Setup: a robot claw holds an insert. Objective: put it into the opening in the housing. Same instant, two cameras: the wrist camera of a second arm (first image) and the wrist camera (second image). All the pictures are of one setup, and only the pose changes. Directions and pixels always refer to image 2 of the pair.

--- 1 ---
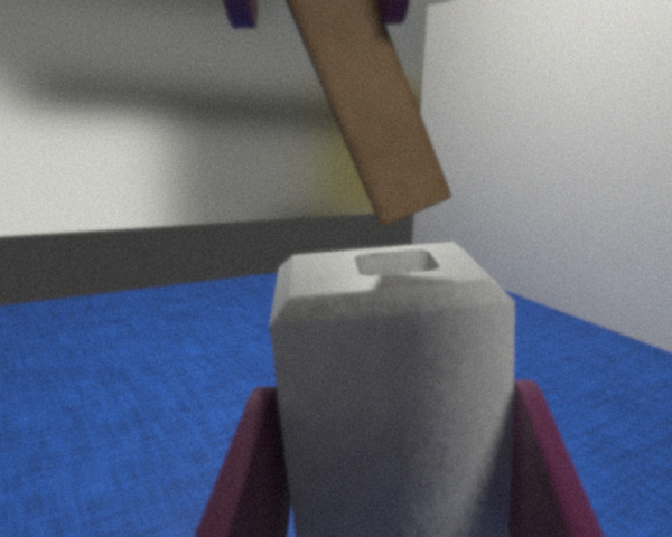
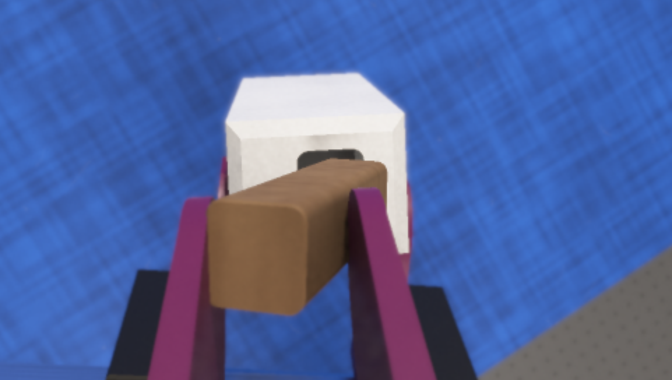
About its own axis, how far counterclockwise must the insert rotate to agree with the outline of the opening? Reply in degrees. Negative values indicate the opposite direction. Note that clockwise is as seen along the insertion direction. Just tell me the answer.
3
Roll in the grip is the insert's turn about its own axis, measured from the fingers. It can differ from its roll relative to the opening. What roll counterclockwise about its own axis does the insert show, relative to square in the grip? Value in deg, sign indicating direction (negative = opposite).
-5
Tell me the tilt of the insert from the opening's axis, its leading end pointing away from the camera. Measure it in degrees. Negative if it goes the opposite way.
13
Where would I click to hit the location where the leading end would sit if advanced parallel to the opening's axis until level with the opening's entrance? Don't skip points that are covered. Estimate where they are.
(349, 181)
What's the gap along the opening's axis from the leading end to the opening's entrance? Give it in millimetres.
6.4 mm

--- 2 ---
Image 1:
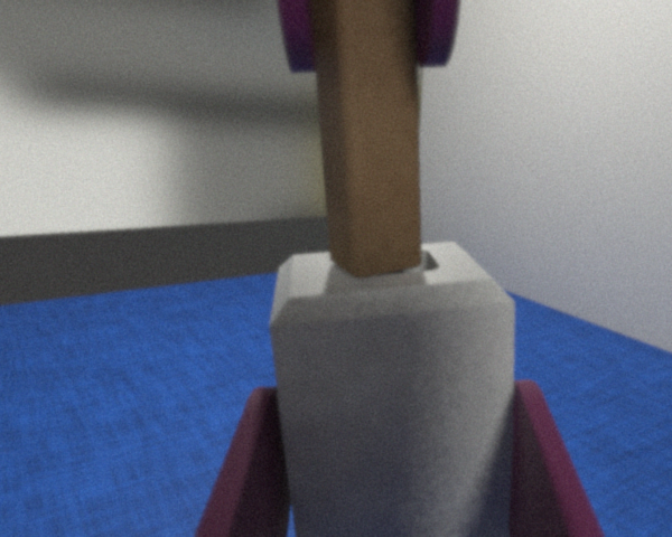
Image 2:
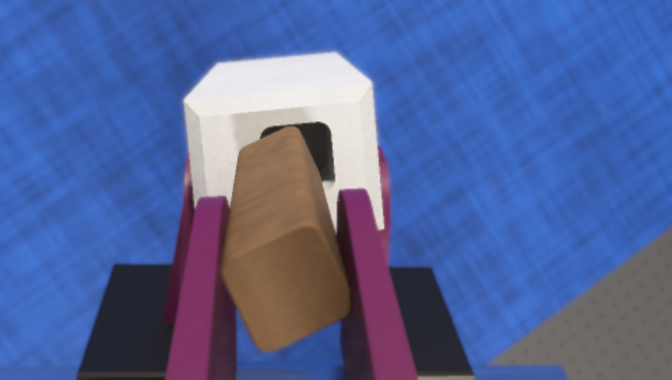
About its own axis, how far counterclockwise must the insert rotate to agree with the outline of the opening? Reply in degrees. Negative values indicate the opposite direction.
-19
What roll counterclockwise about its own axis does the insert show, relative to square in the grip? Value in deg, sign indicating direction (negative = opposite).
22
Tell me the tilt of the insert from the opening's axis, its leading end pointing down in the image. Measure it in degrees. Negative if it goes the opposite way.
-2
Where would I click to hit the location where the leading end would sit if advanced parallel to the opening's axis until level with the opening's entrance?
(279, 165)
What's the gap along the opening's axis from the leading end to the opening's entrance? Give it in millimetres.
0.3 mm

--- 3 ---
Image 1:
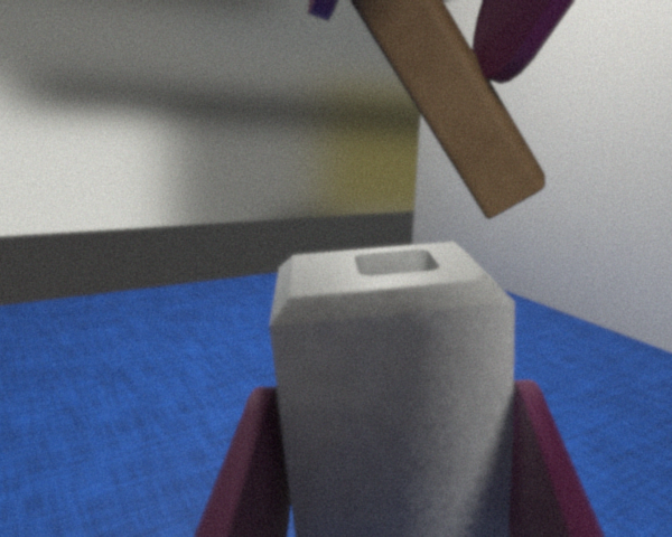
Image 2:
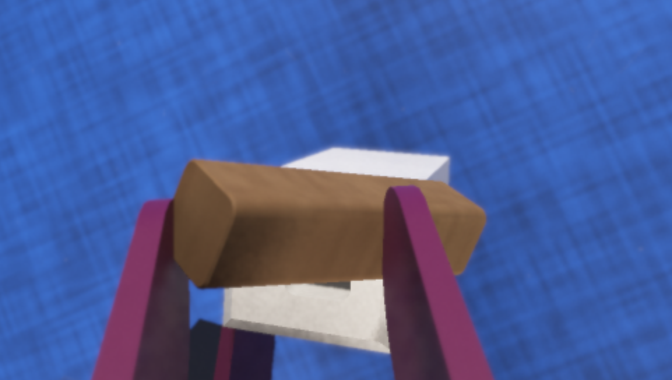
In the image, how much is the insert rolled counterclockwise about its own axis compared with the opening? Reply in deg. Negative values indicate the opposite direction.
-23
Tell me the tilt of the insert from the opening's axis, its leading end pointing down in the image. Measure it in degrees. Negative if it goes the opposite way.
9
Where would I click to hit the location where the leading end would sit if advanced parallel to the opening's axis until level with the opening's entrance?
(453, 218)
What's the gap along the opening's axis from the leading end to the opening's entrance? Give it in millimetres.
5.4 mm

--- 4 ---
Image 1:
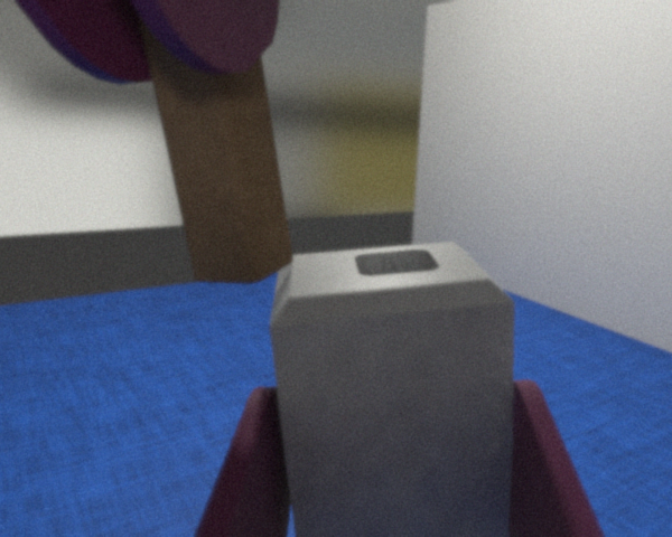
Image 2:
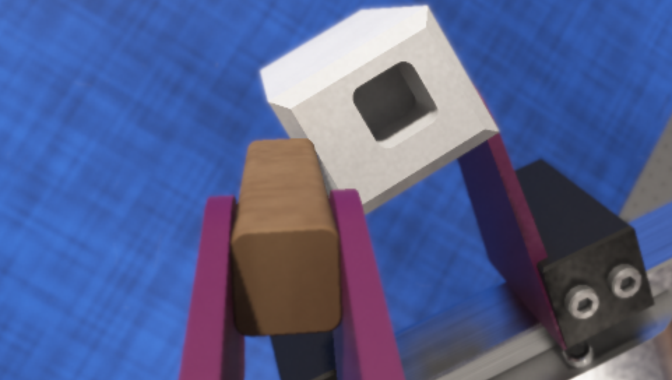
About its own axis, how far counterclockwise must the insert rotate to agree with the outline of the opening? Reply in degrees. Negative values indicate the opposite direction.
28
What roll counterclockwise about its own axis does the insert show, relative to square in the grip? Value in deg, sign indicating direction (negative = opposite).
0
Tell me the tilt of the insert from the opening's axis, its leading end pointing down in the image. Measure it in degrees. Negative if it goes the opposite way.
-1
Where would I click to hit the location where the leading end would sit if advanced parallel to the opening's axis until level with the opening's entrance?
(281, 171)
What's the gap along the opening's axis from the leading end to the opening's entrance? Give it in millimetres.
0.4 mm

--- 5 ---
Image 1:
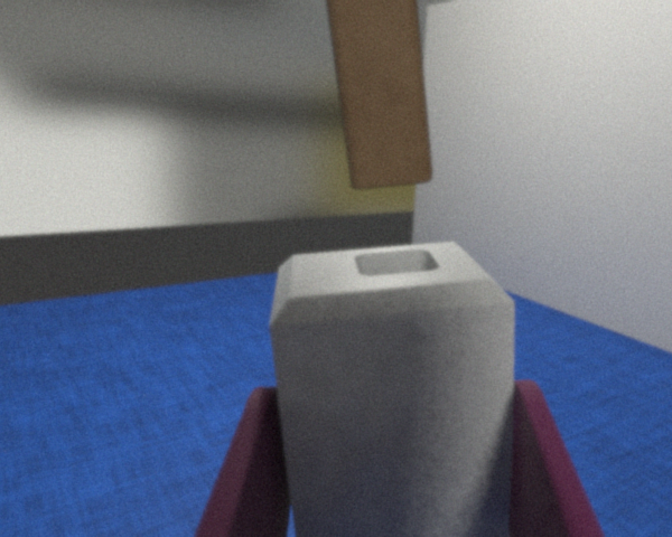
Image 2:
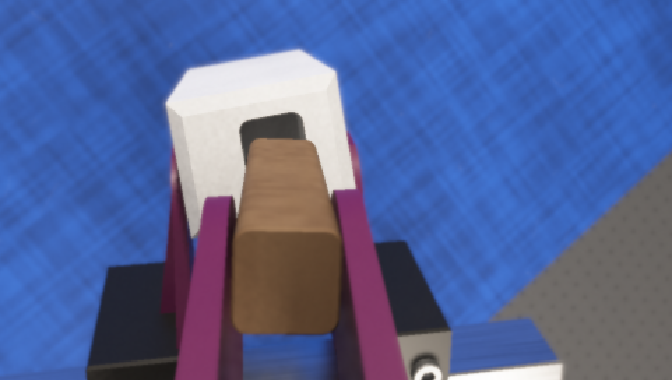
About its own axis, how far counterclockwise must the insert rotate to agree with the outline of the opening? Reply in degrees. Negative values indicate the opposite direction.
12
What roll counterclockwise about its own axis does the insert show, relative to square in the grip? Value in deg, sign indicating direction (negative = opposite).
-5
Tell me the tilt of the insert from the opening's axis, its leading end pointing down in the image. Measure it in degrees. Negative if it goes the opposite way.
-1
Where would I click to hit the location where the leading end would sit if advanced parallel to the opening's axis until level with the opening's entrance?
(277, 156)
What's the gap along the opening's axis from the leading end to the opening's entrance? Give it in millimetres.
10.3 mm
